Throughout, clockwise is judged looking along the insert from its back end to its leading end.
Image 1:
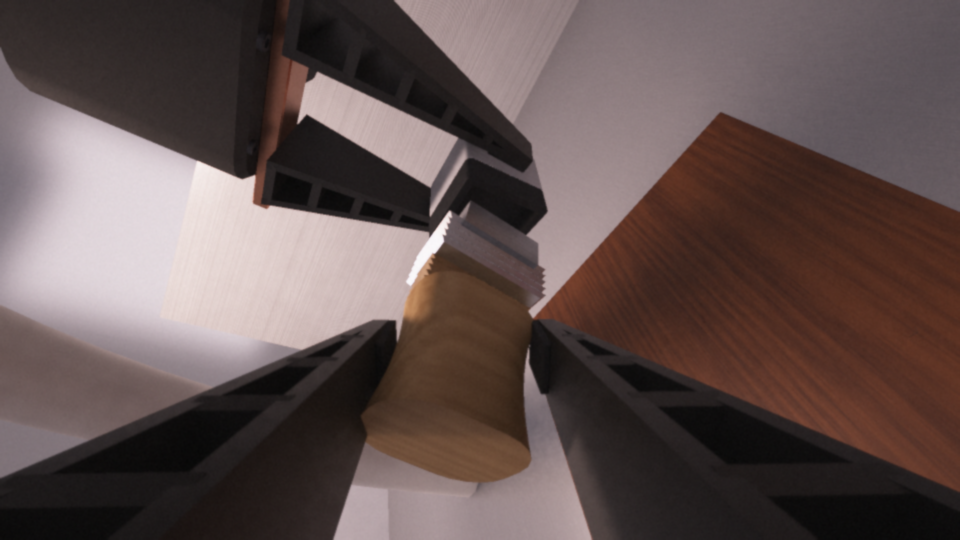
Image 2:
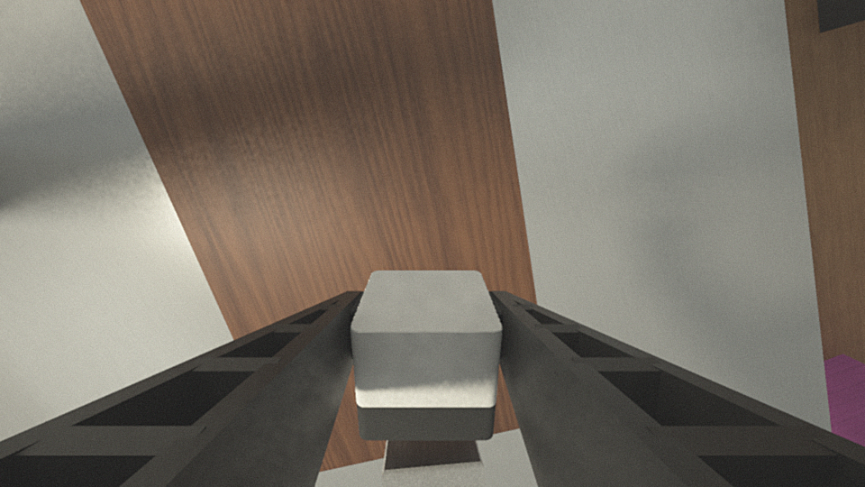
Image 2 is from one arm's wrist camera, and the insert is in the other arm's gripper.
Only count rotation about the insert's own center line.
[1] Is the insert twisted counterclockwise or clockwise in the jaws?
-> Clockwise
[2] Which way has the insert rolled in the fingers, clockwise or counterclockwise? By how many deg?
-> Clockwise, 31°
